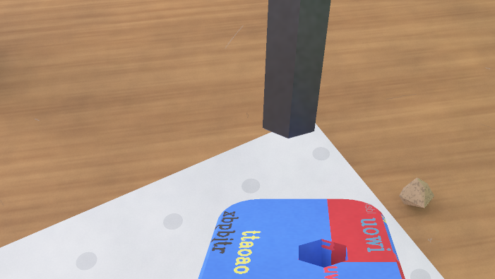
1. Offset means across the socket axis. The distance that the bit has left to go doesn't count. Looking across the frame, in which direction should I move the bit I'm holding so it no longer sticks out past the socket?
To the right.

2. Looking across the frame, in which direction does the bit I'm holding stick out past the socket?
To the left.

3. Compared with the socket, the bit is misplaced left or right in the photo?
Left

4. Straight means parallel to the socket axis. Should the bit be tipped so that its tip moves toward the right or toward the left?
Its tip should move toward the right.

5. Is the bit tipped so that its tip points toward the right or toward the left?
Its tip points toward the left.

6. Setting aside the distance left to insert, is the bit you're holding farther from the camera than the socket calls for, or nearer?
Farther

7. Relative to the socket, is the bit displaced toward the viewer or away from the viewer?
Away from the viewer

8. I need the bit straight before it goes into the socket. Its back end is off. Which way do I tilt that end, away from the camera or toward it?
Away from the camera.

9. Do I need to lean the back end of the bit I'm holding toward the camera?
No.
